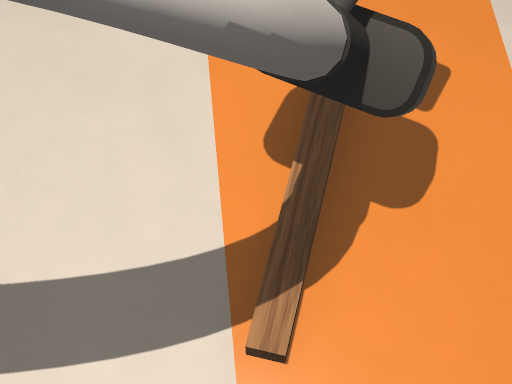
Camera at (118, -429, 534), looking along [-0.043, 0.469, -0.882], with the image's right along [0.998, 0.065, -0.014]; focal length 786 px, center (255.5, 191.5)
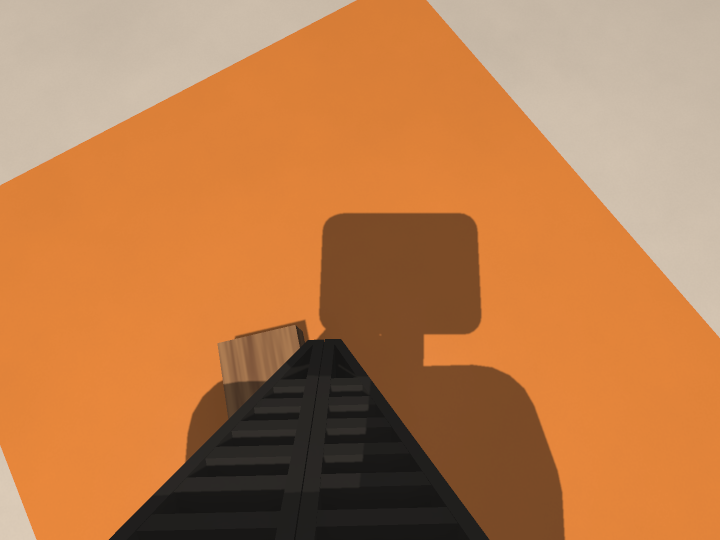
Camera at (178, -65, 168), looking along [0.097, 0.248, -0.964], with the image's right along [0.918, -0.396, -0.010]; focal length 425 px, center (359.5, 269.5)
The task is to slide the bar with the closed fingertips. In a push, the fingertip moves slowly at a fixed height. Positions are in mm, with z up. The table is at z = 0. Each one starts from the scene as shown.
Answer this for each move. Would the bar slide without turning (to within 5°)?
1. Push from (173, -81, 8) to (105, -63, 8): No
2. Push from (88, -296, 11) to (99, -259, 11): Yes
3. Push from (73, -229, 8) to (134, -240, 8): No
